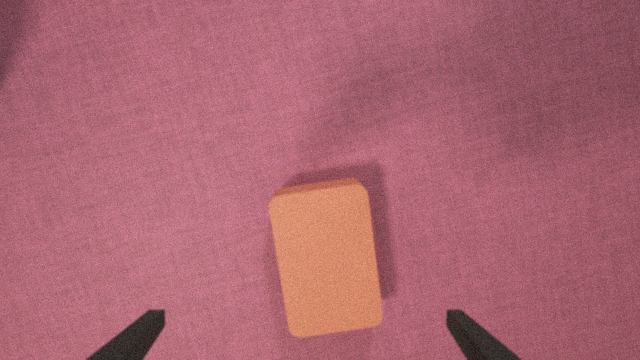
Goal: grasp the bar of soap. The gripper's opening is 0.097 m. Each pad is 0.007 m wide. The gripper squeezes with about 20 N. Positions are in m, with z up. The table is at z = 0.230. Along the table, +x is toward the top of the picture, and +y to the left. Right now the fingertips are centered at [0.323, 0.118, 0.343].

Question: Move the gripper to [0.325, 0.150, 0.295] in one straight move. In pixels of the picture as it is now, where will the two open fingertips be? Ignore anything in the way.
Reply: [134, 260] and [342, 261]

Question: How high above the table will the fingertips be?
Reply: 0.065 m

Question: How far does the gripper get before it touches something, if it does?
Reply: All the way
